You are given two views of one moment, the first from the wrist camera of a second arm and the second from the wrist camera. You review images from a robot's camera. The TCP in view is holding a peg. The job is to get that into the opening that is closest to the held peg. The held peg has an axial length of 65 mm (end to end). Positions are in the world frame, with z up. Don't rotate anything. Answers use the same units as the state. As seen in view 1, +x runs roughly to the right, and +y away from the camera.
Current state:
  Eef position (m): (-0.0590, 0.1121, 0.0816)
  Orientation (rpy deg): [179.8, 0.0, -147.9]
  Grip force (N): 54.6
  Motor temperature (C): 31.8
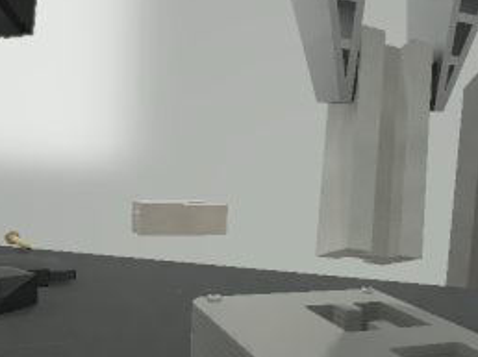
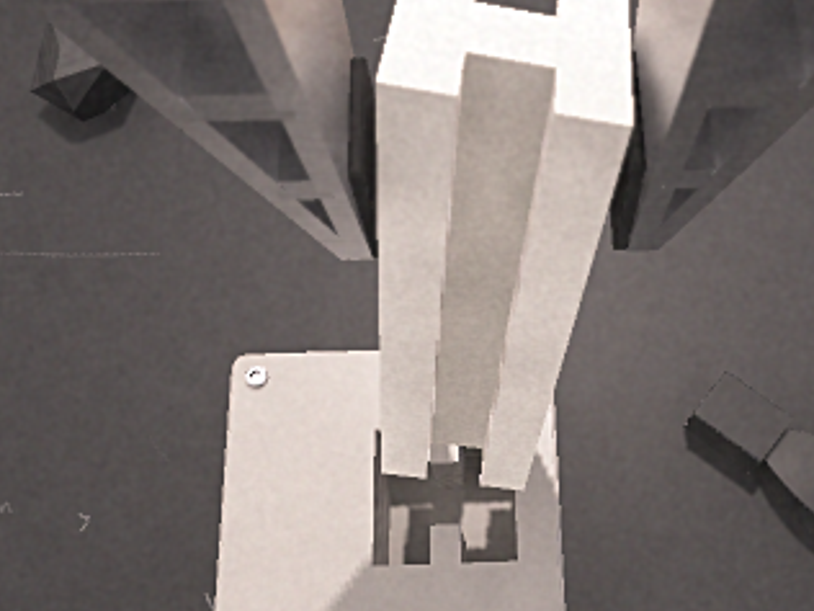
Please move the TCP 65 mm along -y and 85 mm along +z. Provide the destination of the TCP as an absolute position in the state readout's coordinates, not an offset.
(-0.0590, 0.0471, 0.1666)
